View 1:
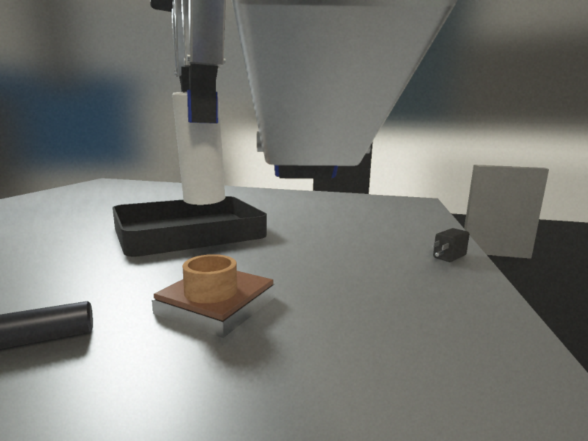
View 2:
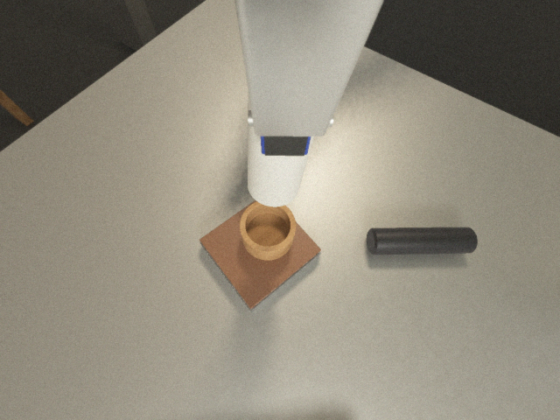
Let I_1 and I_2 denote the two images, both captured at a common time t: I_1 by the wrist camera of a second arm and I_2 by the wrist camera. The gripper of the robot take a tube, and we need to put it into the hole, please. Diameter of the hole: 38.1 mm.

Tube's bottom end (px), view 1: (204, 198)
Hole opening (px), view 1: (209, 263)
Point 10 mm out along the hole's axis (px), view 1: (209, 253)
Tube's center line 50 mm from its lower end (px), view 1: (199, 137)
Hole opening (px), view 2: (268, 224)
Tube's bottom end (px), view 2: (273, 184)
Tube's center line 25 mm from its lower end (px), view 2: (277, 159)
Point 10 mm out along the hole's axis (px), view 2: (268, 220)
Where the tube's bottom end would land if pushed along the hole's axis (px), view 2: (271, 219)
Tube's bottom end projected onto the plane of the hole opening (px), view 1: (207, 265)
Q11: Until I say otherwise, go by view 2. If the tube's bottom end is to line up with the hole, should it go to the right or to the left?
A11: Left
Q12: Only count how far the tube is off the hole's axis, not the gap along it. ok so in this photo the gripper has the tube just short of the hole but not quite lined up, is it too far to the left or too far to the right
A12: too far to the right
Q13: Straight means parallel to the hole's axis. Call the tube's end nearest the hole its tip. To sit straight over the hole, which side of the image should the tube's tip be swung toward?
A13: Right
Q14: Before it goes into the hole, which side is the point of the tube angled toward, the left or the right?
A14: It's angled toward the left.
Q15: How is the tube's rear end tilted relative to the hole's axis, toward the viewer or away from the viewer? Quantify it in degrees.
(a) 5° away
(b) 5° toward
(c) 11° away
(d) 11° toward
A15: a
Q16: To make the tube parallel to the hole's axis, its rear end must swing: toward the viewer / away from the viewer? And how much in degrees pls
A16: Toward, 5°
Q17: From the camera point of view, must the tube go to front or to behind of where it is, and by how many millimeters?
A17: To front, 5 mm
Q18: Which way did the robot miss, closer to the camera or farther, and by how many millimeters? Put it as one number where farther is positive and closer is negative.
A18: +5 mm
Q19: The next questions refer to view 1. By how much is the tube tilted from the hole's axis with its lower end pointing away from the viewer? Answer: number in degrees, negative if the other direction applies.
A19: 6
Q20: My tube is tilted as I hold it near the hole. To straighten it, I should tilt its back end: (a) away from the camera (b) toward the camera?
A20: a
